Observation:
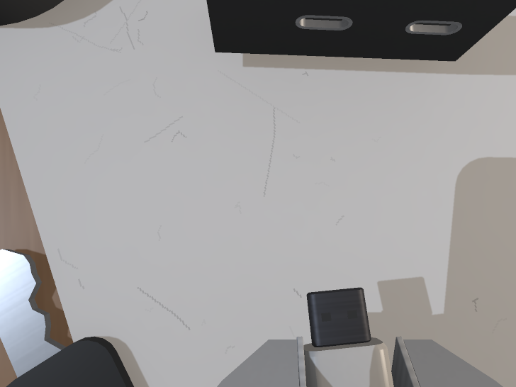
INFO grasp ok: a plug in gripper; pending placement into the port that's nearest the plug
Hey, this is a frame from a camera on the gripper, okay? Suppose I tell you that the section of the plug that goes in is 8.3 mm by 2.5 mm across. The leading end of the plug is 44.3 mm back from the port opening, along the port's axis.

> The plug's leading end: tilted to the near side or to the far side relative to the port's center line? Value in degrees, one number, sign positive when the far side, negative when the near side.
4.2
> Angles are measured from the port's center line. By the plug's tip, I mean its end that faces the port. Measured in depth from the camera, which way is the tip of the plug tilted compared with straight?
Away from the camera
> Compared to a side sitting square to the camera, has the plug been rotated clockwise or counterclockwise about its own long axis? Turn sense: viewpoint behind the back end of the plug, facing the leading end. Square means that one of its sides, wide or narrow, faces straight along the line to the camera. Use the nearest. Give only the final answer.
clockwise
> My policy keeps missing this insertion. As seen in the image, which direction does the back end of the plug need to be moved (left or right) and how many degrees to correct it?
Left, 5.9 degrees
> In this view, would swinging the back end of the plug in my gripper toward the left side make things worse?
No
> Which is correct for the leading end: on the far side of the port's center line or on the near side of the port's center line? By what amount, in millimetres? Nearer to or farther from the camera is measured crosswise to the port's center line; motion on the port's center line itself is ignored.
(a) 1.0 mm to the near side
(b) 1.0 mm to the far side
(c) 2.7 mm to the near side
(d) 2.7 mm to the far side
a
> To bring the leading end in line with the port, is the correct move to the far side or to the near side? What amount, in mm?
1.0 mm to the far side
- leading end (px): (334, 290)
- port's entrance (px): (323, 22)
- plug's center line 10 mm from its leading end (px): (345, 368)
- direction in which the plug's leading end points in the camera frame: [-0.09, -0.93, 0.34]
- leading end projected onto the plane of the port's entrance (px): (325, 19)
